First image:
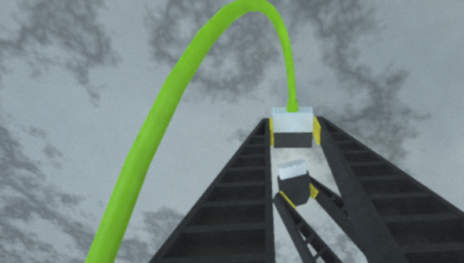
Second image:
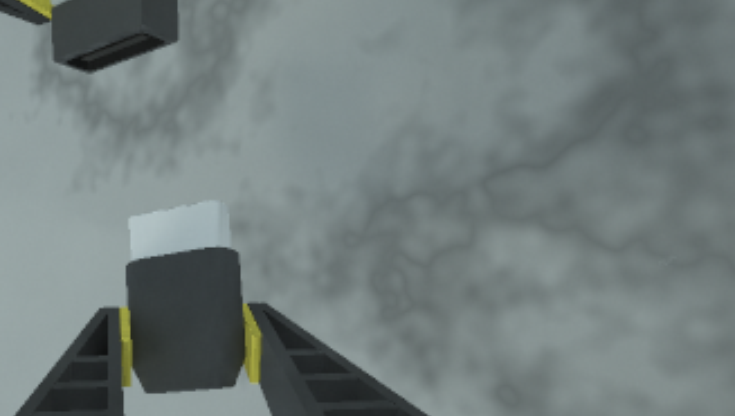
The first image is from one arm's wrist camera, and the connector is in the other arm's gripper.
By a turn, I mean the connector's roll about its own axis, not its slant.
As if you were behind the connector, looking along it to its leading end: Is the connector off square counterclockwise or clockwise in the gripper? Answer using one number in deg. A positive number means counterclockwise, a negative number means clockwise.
29.4

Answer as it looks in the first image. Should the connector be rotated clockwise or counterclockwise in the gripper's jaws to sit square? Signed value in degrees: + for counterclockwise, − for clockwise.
29.4

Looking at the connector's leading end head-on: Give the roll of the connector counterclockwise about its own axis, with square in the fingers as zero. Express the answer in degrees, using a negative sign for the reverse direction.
-29.4

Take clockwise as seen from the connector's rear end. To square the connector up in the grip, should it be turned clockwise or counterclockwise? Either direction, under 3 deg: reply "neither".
clockwise

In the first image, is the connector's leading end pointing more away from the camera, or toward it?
toward
